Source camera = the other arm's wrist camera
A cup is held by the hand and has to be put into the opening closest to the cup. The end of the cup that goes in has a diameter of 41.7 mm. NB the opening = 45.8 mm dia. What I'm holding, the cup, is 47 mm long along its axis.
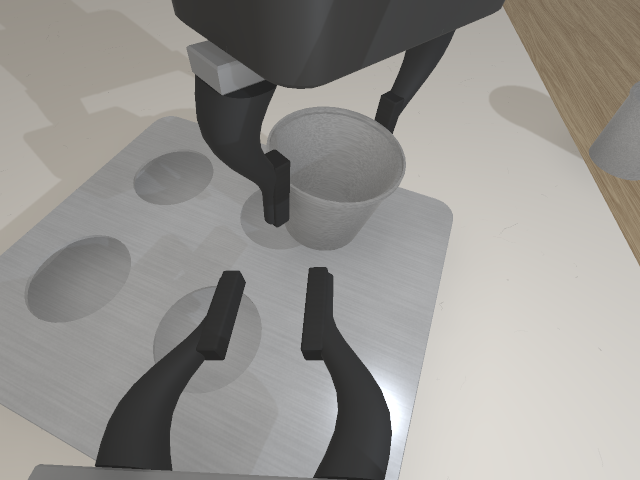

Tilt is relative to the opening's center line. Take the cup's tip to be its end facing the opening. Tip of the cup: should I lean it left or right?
Right.

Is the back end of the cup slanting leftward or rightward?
It slants rightward.

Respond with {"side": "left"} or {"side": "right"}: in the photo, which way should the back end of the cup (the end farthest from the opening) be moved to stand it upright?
{"side": "left"}

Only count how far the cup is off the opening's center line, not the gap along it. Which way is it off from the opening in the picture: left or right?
Right

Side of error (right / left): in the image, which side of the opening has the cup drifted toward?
Right

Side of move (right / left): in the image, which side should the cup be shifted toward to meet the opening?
Left

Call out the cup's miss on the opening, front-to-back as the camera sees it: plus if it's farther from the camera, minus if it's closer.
-5 mm

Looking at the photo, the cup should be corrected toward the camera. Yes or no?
No
